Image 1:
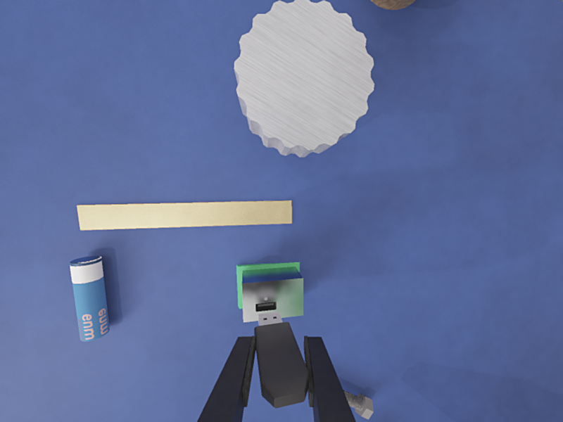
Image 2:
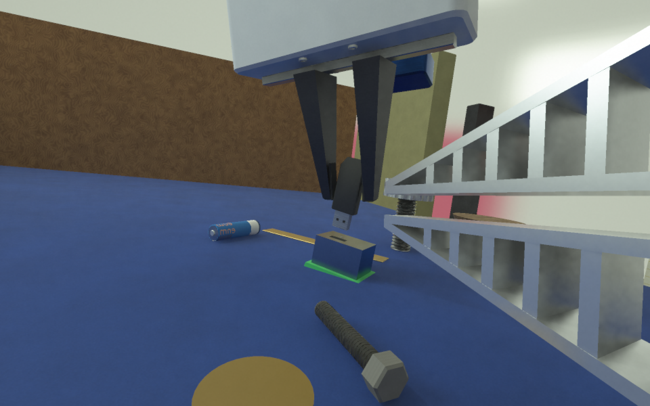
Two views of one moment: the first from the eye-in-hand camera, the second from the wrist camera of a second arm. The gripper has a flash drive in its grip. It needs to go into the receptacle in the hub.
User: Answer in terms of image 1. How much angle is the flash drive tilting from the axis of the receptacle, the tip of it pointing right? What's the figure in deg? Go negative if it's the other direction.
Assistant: -2

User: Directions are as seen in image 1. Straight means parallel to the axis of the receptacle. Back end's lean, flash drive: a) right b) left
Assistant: a

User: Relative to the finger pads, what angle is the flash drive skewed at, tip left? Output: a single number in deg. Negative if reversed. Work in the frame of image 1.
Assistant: 13

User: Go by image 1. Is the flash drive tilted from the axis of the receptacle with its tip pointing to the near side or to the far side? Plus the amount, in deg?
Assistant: 2 degrees to the near side

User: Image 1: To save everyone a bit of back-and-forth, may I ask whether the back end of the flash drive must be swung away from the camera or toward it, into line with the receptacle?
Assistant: Toward

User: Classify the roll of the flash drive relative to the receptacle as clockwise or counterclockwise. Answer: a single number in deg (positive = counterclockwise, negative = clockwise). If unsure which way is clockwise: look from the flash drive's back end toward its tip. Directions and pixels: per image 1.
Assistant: 0

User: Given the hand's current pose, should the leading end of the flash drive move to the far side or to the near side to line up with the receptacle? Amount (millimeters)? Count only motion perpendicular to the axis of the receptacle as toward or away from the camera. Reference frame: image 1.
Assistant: 1.0 mm to the near side

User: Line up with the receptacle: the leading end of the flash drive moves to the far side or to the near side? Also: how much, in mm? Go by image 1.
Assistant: 1.0 mm to the near side
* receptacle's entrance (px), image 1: [266, 306]
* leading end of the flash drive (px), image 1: [268, 316]
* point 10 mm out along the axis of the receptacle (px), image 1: [267, 316]
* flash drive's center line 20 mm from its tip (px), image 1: [274, 340]
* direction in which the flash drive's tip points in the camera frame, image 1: [-0.22, -0.15, 0.96]
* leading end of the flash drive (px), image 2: [340, 227]
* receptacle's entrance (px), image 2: [338, 238]
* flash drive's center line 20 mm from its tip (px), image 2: [346, 200]
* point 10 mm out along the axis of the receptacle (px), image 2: [340, 225]
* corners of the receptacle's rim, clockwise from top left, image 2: [328, 236], [332, 235], [347, 240], [344, 241]
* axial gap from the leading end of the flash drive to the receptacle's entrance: 8.5 mm
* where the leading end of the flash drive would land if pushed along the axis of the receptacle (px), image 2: [338, 238]
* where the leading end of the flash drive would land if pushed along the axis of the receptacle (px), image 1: [267, 308]

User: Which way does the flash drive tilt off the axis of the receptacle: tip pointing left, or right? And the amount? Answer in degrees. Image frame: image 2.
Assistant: 2 degrees left

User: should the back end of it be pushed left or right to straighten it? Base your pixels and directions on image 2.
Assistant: left
